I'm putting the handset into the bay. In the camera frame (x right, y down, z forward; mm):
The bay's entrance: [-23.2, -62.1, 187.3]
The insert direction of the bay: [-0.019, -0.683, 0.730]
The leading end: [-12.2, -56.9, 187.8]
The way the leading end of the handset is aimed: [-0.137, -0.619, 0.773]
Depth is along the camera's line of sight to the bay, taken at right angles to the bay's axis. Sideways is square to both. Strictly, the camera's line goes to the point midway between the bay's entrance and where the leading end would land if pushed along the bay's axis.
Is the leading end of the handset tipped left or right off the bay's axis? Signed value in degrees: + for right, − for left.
-5.9
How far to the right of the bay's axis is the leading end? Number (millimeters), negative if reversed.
11
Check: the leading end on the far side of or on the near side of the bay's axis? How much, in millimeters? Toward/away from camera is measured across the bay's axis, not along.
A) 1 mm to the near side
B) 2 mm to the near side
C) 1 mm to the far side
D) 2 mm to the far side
D
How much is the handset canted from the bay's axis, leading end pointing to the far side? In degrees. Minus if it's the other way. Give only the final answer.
5.5
